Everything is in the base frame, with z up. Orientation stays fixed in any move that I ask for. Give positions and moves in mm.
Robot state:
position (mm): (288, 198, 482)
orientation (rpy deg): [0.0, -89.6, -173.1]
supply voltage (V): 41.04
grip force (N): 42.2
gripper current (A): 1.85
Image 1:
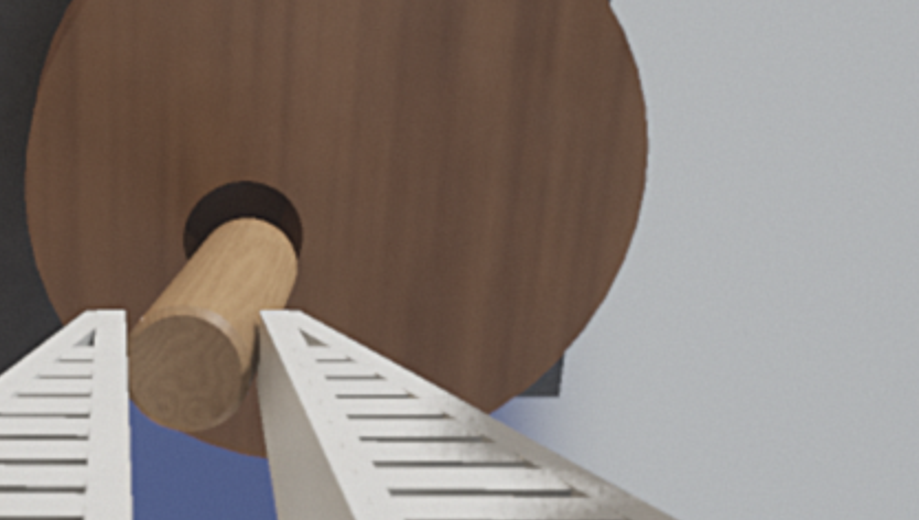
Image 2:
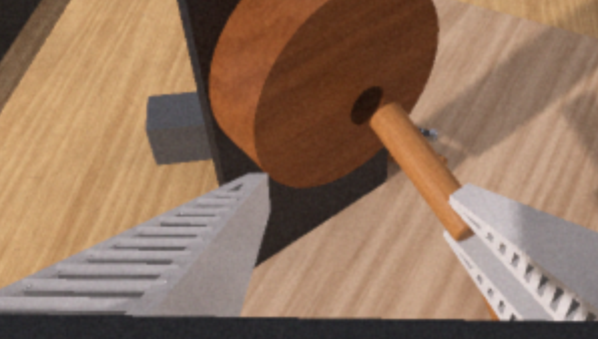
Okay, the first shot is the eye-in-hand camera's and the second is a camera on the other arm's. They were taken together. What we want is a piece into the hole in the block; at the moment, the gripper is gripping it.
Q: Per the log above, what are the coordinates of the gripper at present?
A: (288, 198, 482)
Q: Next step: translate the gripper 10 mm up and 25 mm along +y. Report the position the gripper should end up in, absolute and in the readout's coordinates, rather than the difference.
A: (288, 223, 492)
